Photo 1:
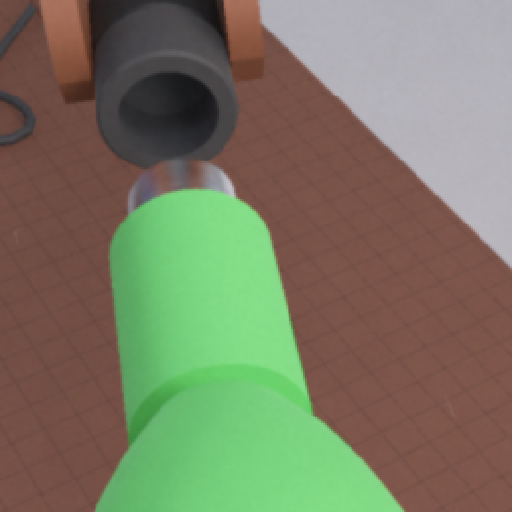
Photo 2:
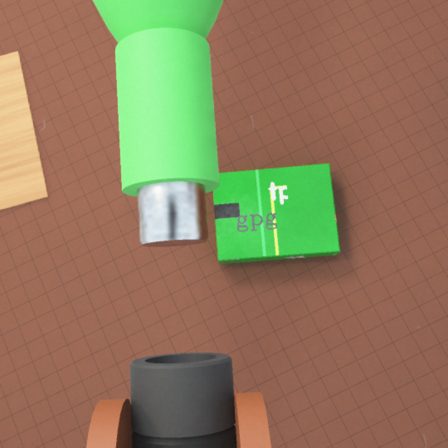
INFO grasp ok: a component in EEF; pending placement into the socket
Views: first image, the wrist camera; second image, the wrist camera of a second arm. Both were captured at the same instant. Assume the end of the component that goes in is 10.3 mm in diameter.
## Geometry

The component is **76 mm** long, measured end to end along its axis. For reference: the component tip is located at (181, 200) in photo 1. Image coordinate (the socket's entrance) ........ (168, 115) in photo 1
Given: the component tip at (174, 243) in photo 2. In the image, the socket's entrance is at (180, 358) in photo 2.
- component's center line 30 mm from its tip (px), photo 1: (220, 427)
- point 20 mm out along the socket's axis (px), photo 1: (186, 232)
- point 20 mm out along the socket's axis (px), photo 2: (174, 224)
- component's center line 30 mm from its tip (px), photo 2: (162, 53)
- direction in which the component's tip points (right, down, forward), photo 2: [0.07, 0.99, -0.13]
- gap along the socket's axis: 17.0 mm
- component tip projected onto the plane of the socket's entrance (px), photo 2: (179, 359)
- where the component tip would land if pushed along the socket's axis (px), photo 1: (166, 102)

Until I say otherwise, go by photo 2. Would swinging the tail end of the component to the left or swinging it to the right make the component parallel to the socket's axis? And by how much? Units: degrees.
right, 1 degree

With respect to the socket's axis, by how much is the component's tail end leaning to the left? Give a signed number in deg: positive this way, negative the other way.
1

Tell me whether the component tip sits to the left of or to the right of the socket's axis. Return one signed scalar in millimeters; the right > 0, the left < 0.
-0.1

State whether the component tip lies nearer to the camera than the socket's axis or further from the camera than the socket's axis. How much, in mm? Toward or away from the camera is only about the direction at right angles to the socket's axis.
nearer, 1.6 mm

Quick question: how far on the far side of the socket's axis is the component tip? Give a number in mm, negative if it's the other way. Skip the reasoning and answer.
-1.6

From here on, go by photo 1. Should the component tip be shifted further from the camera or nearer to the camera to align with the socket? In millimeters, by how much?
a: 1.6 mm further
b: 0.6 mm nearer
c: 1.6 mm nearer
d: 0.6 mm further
a
